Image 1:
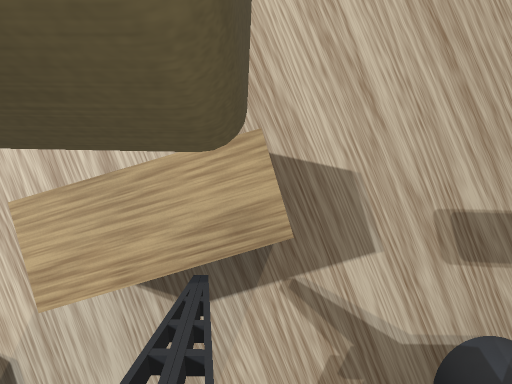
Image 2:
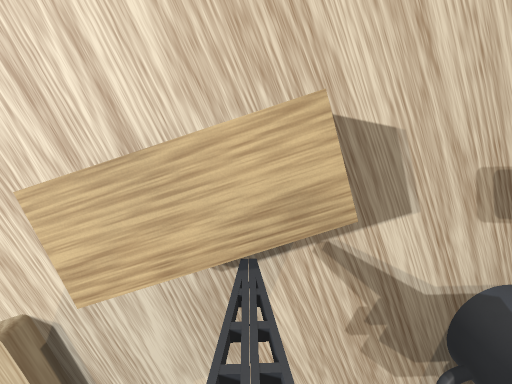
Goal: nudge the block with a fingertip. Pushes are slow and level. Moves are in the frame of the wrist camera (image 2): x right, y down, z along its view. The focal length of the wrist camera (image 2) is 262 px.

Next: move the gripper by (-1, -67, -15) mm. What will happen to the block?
It slides, and turns counterclockwise by about 40° (seen from above).
